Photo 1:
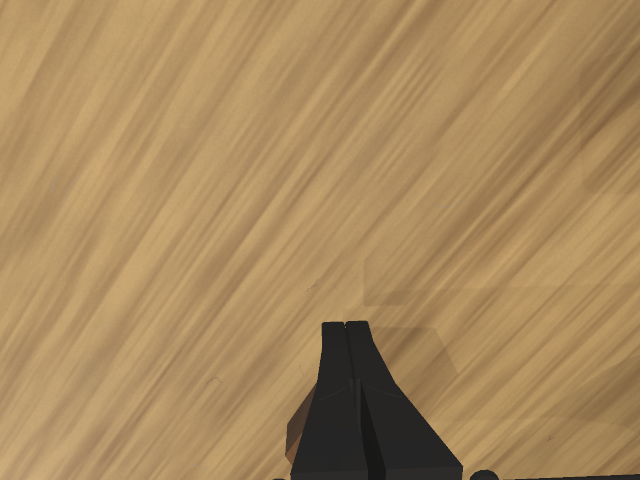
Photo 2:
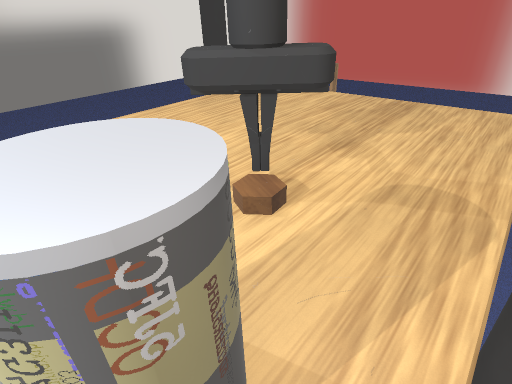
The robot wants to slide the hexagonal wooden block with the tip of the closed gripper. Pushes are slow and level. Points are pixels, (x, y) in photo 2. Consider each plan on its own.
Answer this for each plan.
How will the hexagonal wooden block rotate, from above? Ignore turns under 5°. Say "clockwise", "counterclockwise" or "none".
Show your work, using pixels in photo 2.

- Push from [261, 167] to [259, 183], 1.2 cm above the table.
Center of mass: [259, 193]
The line of the push goes through the center of mass.
That leaves almost no lever to turn it.
Answer: none

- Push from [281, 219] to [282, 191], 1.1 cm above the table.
Center of mass: [259, 193]
Looking along the push, its line passes 2.0 cm right of the center of mass.
Pushing on the right turns it counterclockwise.
Answer: counterclockwise
